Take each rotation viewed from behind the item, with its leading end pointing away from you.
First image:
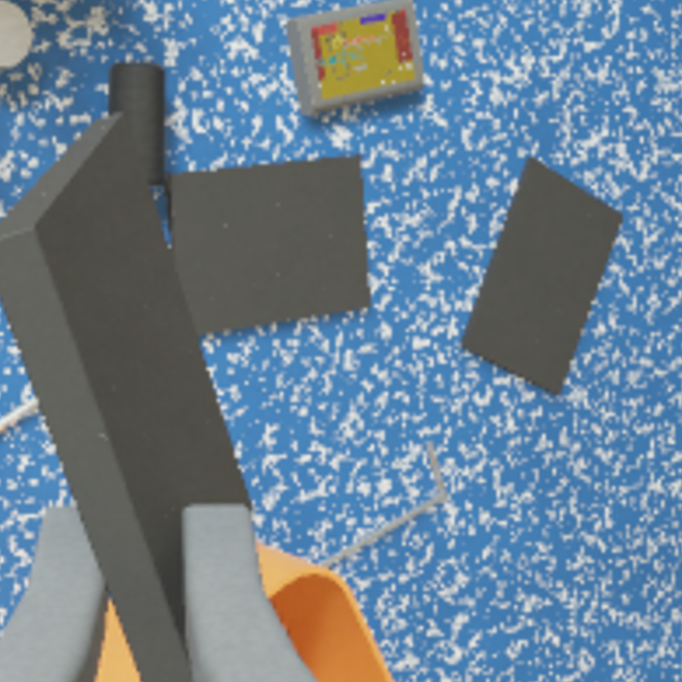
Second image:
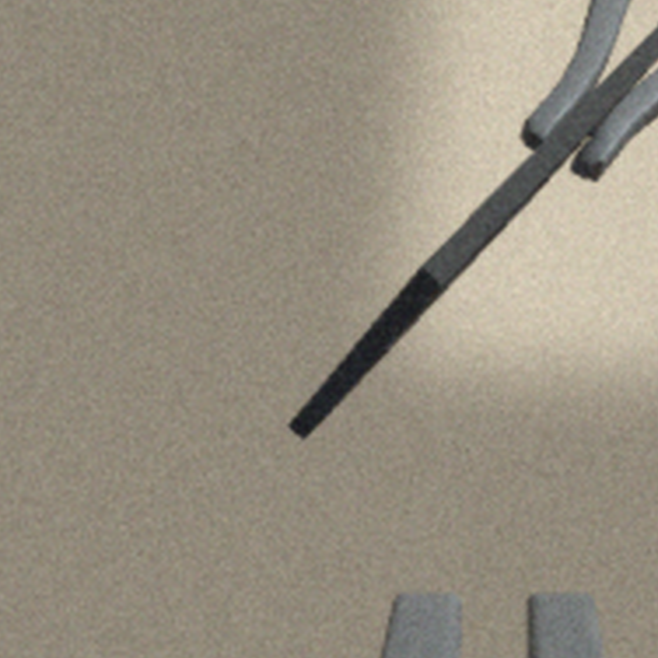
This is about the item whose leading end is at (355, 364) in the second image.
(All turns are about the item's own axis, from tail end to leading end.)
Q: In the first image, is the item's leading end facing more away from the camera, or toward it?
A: Away
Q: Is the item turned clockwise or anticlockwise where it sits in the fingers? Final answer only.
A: Anticlockwise
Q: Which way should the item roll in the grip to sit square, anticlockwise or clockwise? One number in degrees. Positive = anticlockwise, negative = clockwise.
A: -18
